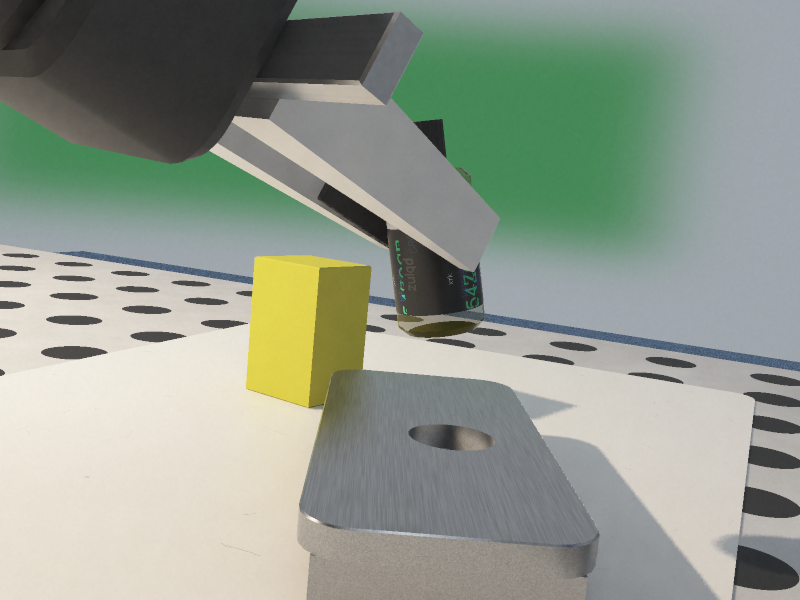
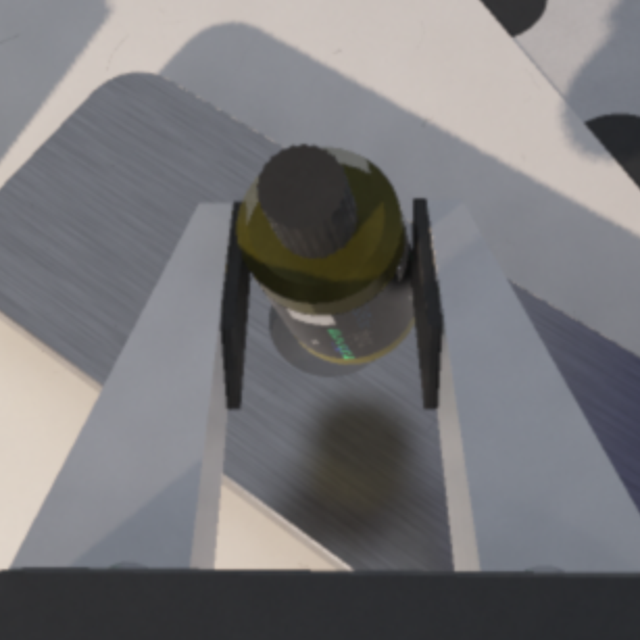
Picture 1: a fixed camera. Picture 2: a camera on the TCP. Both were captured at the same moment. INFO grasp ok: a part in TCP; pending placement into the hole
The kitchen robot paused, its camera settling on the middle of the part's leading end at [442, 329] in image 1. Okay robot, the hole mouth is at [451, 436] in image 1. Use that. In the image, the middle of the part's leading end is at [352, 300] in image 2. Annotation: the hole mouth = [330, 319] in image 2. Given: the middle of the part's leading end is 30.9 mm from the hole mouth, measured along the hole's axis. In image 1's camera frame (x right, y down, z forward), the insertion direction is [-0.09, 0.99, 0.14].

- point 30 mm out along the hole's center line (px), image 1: [462, 327]
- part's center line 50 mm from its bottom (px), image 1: [420, 128]
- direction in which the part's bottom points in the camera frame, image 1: [0.11, 0.98, 0.18]
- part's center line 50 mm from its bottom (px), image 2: [302, 190]
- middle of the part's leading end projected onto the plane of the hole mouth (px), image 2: [357, 375]
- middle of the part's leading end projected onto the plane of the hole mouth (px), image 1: [430, 447]
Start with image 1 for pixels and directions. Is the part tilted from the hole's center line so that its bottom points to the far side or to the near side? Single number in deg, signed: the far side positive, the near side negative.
+3
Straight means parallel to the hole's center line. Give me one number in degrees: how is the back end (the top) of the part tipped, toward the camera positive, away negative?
+3°
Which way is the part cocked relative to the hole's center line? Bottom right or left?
right
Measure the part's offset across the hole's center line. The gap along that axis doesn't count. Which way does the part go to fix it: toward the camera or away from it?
Away from the camera, 11.3 mm.
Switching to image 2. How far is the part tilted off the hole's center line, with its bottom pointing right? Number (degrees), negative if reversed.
+6
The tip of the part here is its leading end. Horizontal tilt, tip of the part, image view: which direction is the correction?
Left
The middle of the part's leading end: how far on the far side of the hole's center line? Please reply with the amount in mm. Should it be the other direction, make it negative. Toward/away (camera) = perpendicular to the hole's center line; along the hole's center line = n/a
-11.8
